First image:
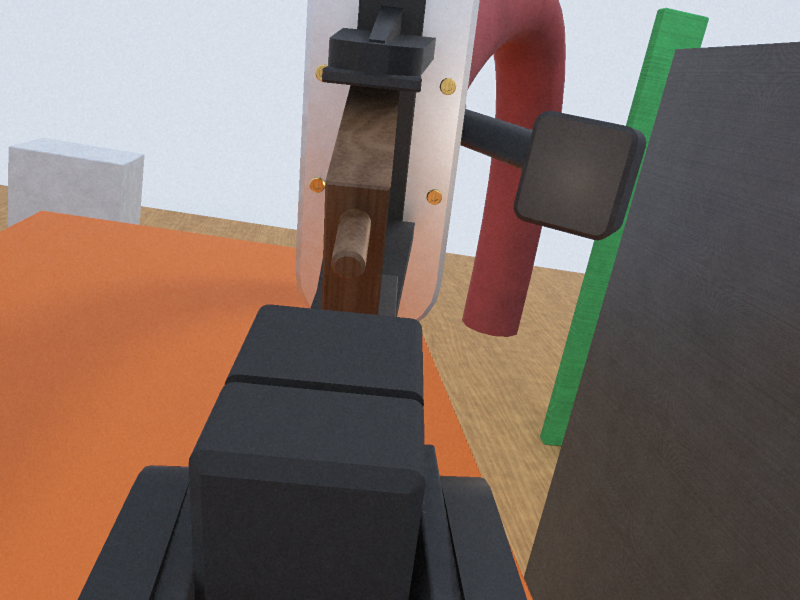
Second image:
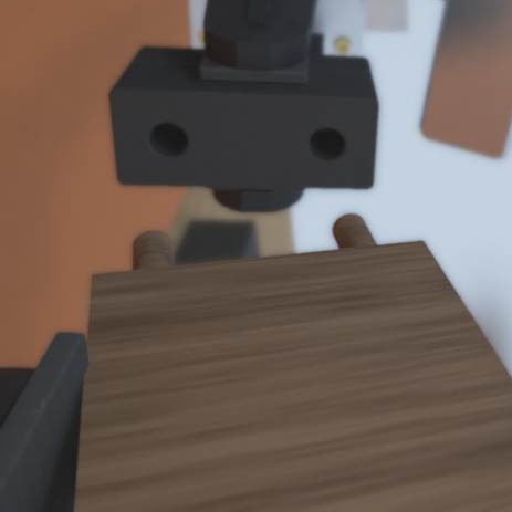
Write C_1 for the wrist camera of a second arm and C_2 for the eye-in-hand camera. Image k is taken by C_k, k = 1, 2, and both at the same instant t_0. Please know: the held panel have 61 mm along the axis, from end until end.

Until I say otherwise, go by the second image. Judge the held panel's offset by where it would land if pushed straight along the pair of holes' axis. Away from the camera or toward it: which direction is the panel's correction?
Toward the camera.

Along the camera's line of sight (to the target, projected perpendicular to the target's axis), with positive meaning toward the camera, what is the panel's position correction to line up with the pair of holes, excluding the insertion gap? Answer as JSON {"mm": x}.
{"mm": 1}

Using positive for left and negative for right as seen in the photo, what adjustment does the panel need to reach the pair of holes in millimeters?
+3 mm

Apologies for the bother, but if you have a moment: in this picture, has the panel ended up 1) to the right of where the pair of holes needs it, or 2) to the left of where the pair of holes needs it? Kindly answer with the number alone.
1

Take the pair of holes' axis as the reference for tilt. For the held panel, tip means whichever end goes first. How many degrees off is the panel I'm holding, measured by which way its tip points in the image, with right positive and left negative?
-12°
